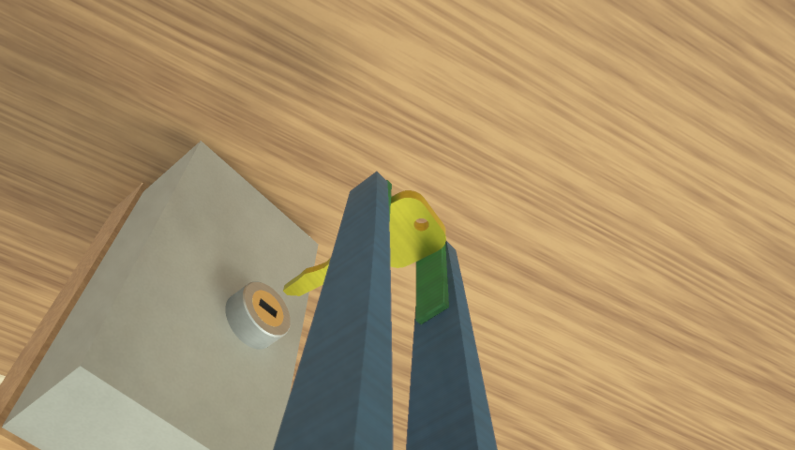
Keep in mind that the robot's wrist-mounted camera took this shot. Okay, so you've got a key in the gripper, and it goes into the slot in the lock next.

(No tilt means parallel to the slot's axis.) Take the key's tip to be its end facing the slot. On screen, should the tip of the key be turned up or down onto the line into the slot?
down
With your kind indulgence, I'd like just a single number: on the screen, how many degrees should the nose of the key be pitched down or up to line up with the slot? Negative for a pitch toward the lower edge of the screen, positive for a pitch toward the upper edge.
-7°
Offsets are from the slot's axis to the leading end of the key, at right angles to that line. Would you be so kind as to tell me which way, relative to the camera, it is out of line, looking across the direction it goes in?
Toward the camera
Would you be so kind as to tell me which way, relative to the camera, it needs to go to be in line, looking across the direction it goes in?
Away from the camera
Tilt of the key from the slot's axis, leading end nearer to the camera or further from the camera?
nearer
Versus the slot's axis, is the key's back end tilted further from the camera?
yes
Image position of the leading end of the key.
[285, 290]
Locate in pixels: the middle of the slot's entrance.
[268, 308]
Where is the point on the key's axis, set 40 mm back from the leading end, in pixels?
[403, 230]
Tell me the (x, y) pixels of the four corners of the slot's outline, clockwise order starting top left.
[260, 297], [277, 311], [275, 318], [258, 305]
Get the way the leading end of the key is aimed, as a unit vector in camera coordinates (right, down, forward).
[-0.84, 0.43, 0.34]
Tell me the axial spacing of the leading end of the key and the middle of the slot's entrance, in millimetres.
11.7 mm
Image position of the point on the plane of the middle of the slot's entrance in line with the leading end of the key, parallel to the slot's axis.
[257, 310]
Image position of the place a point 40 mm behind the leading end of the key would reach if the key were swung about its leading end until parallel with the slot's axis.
[391, 215]
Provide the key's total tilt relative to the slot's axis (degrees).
8°
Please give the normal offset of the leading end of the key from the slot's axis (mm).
4.9 mm
